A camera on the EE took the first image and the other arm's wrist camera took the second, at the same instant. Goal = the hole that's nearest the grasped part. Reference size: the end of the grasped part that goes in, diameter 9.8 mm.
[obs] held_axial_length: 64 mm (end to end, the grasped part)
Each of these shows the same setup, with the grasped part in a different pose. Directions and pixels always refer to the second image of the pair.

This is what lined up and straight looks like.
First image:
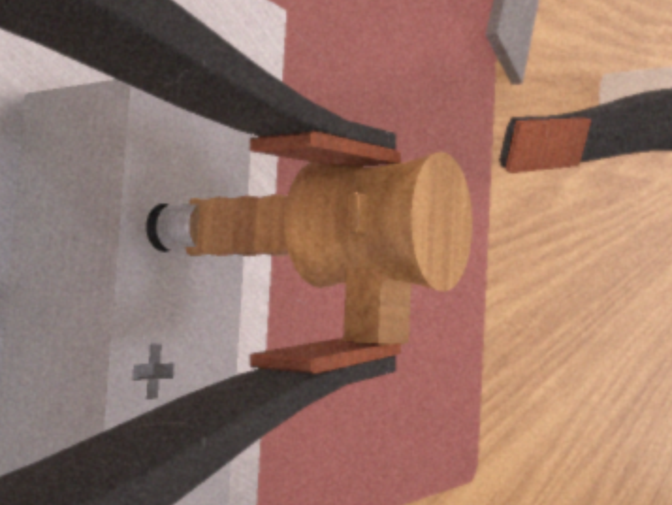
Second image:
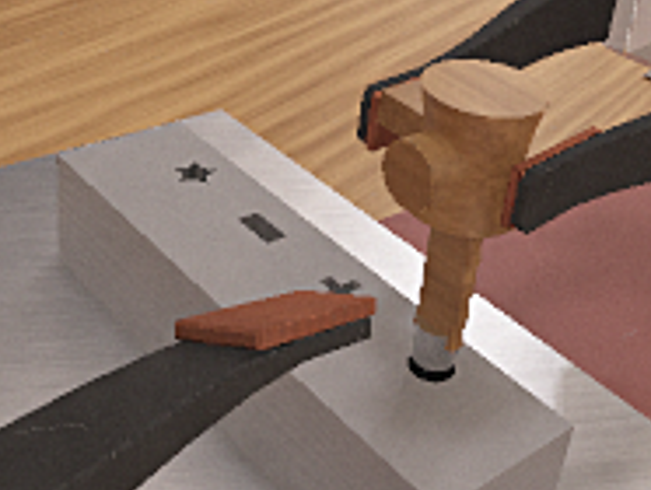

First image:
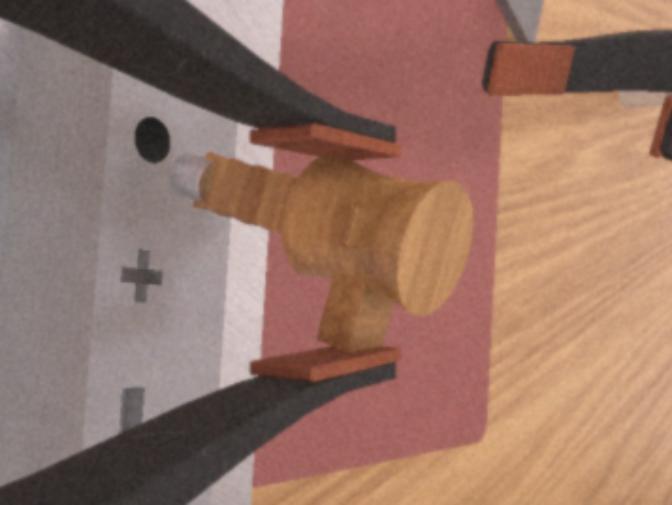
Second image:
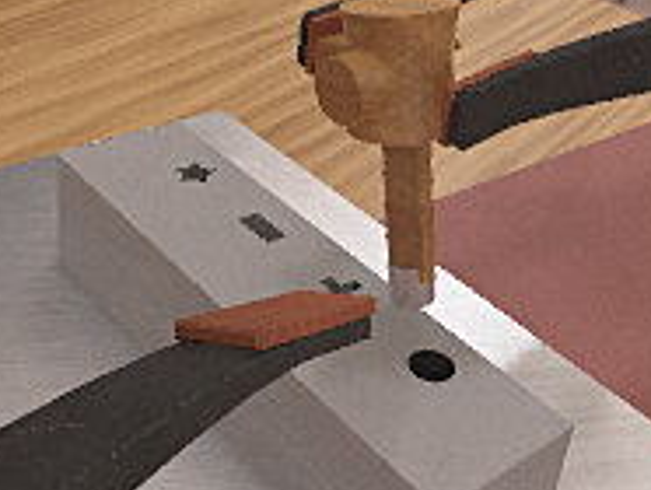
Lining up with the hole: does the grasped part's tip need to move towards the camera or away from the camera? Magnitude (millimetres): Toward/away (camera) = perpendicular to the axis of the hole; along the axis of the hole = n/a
5.7 mm towards
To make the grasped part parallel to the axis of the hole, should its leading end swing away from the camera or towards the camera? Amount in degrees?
9 deg away
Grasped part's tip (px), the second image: (412, 299)

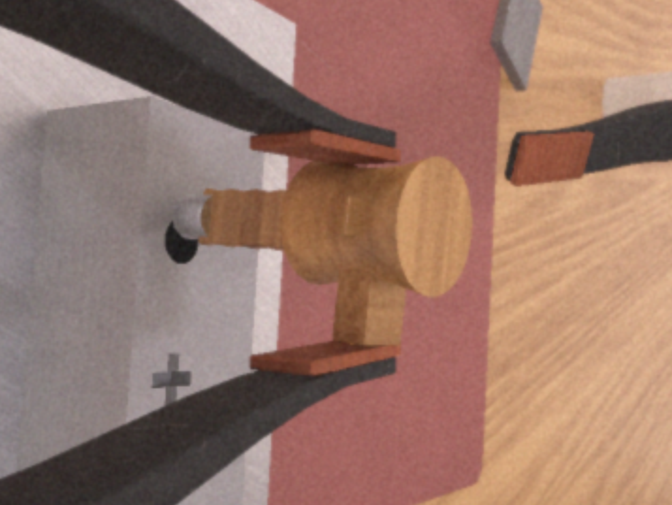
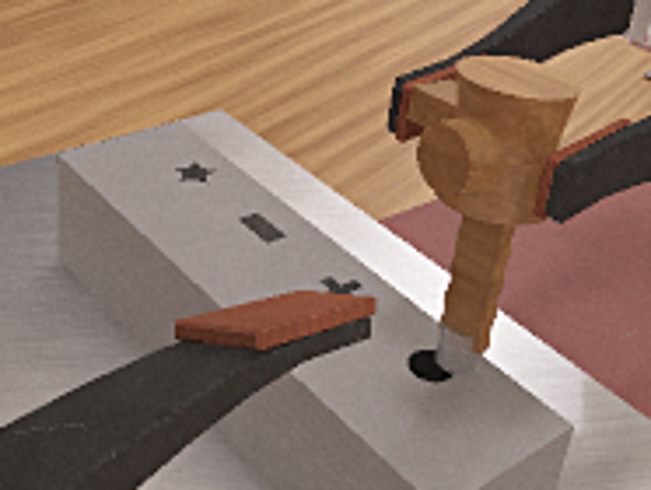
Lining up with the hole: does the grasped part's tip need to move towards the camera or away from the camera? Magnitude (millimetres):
1.5 mm away
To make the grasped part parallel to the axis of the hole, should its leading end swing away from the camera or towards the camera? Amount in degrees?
7 deg away
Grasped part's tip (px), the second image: (457, 361)

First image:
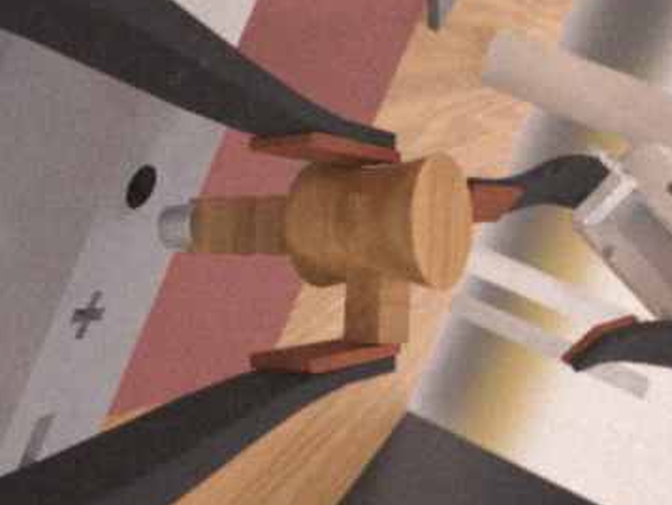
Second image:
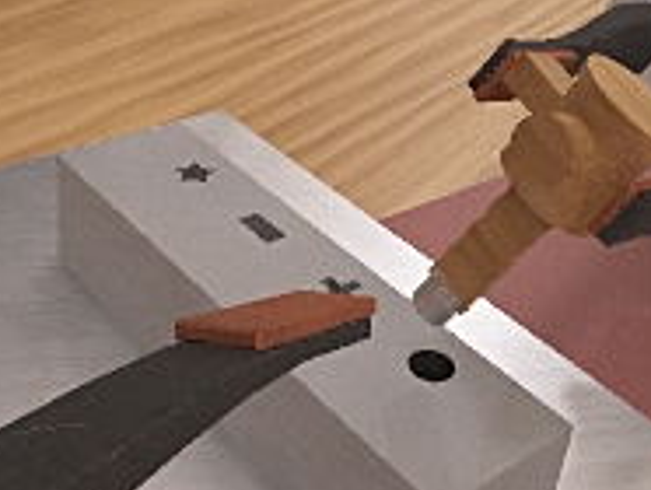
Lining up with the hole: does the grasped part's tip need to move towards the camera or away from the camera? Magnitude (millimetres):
4.3 mm towards
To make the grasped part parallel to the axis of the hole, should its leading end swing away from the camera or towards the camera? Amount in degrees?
0 deg
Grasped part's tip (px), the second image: (429, 308)

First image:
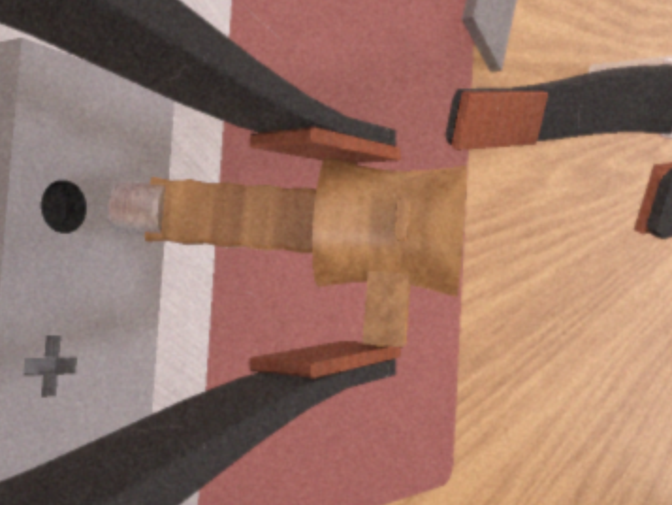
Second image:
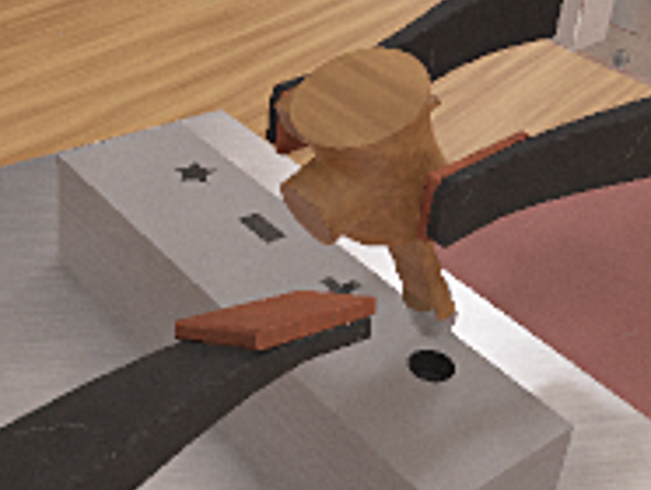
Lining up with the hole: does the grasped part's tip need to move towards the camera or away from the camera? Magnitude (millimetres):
1.1 mm away
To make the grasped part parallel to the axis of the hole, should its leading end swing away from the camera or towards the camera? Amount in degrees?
20 deg towards
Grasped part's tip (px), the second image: (434, 318)
